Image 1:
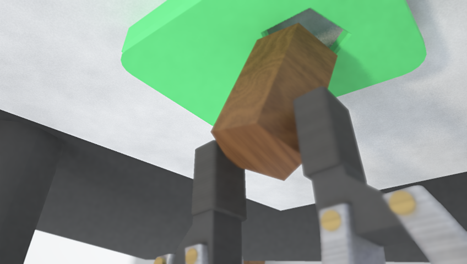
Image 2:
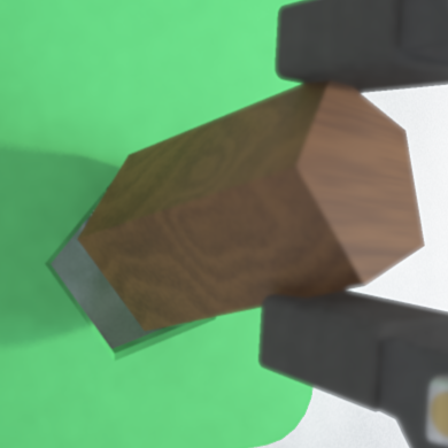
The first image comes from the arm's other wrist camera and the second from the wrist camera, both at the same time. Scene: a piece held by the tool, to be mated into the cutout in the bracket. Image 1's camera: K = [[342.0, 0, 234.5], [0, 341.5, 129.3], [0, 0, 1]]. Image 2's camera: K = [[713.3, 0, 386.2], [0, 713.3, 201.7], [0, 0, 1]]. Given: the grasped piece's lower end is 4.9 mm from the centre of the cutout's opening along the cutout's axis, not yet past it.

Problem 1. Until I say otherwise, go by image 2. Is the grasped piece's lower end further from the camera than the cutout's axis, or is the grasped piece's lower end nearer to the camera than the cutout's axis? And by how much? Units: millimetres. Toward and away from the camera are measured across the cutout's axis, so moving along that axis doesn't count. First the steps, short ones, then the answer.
Image 2: leading end at (160,241), cutout at (147,264)
Image 1: leading end at (295,57), cutout at (304,43)
Let g be the gap along the axis, d the offset away from image 2's camera, and s the offset downward in image 2
s ≈ -4.0 mm
In image 2 it looks 2.1 mm out along the axis: 0.42 g + 0.91 d + 0.03 s = 2.1
In image 1 it looks 4.9 mm out along the axis: 0.73 g - 0.58 d - 0.37 s = 4.9
Solving: g = 4.8 mm, d = 0.2 mm
Final answer: 0.2 mm further
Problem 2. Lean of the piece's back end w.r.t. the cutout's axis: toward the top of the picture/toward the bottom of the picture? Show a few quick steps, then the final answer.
Leading end at (160,241)
30 mm back along its center line: (288,203)
If it were straight, that would be at (253,233)
The difference has a component of 30.4 px toward the top of the picture
At about 6.66 px/mm, that's 30.4 / 6.66 = 4.6 mm
Its back end leans asin(4.6 / 30) = 9° that way, so its leading end points toward the bottom of the picture
Final answer: up
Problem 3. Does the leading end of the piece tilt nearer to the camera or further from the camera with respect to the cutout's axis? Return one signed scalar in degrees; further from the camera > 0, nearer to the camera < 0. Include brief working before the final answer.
If it were straight, the piece would be seen about 26° from end-on
It's seen about 41° from end-on
Its back end leans 41 - 26 = 15° further from the camera, so its leading end points nearer to the camera
Final answer: -15
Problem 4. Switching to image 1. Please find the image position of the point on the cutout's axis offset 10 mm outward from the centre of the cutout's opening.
(304,64)
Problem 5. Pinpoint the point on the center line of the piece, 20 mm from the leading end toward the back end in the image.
(280,95)
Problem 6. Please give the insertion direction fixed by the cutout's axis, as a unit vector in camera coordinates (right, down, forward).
[0.08, -0.87, 0.48]
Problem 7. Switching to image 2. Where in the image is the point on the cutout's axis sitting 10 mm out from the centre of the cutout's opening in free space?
(173,263)
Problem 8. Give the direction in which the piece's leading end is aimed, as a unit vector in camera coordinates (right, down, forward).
[-0.83, 0.23, 0.52]
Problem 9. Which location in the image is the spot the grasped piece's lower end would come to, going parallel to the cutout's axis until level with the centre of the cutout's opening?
(147,242)
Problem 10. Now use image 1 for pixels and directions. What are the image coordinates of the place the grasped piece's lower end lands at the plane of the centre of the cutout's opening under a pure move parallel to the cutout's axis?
(295,47)
